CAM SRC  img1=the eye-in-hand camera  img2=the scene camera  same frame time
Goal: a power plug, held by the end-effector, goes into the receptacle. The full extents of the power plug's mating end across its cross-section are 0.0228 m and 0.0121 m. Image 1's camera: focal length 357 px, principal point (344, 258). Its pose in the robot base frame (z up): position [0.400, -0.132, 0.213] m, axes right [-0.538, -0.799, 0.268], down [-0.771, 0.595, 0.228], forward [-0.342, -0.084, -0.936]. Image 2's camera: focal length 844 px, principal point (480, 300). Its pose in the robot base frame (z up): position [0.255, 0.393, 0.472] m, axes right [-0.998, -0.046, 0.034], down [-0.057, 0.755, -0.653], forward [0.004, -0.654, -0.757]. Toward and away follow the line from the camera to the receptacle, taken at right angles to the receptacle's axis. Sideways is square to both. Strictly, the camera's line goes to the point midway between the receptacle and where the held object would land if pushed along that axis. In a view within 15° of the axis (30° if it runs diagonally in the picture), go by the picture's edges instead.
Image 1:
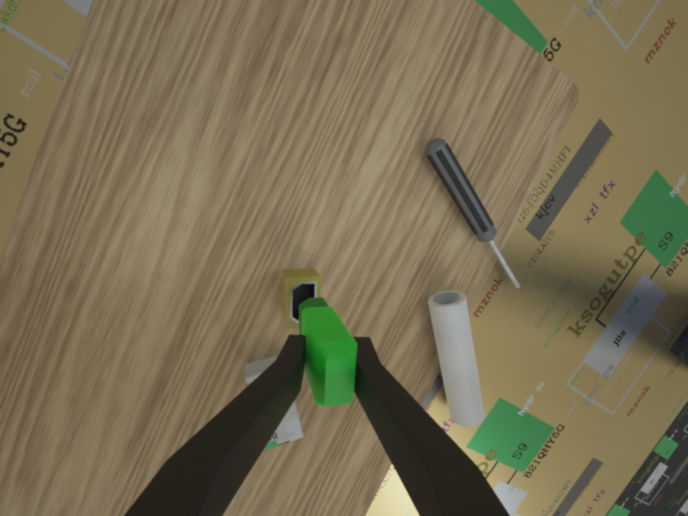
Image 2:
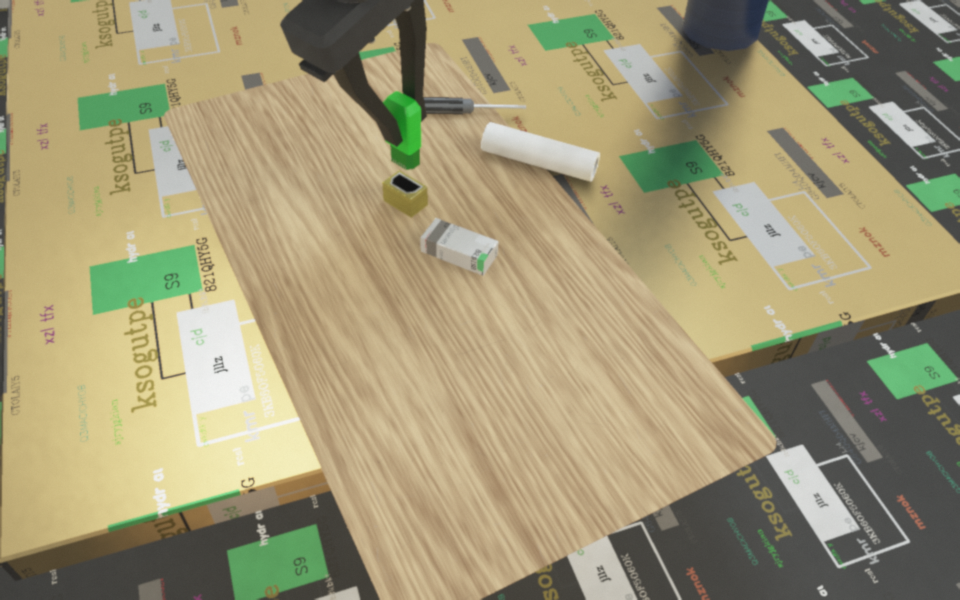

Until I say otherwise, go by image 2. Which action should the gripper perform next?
It's lined up and straight, so push it straight in.
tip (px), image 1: (310, 318)
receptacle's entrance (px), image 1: (303, 303)
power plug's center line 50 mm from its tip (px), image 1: (334, 368)
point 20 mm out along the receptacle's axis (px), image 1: (309, 316)
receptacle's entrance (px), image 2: (404, 184)
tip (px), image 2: (403, 162)
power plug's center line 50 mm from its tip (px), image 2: (401, 109)
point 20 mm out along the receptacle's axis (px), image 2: (403, 164)
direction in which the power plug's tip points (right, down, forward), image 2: [-0.03, 0.65, 0.76]
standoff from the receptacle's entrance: 22.7 mm
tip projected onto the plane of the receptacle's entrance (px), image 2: (404, 184)
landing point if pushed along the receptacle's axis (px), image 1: (303, 303)
